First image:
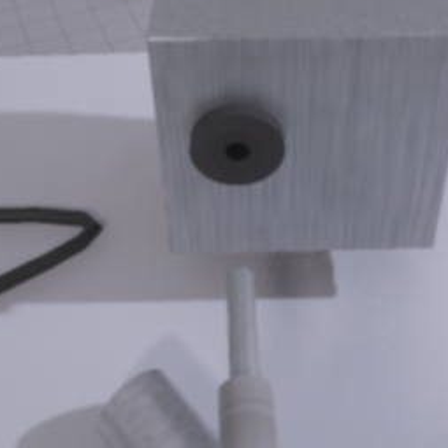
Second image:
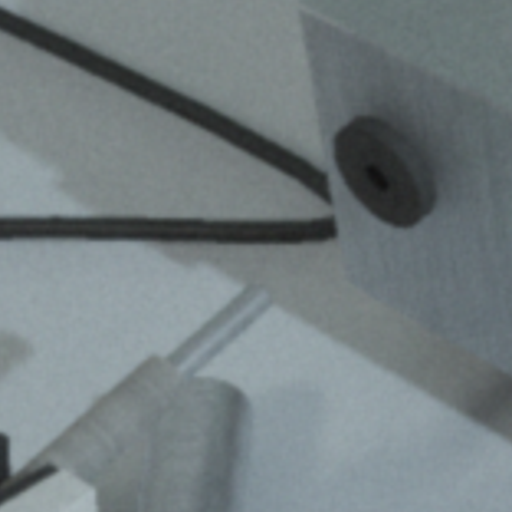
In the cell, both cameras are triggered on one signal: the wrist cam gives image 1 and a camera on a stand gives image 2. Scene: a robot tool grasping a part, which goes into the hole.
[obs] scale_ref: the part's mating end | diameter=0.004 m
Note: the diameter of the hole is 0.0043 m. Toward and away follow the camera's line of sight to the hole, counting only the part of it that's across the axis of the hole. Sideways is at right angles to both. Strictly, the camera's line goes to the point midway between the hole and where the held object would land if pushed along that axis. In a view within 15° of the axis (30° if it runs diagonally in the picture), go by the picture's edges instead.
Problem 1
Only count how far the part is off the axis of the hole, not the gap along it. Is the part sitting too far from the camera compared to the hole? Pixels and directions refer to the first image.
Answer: Yes

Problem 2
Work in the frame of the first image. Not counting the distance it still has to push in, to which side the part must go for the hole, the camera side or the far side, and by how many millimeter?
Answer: To the camera side, 3.1 mm.

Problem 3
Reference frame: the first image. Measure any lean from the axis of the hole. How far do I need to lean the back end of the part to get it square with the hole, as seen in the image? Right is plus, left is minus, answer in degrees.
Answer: -2°
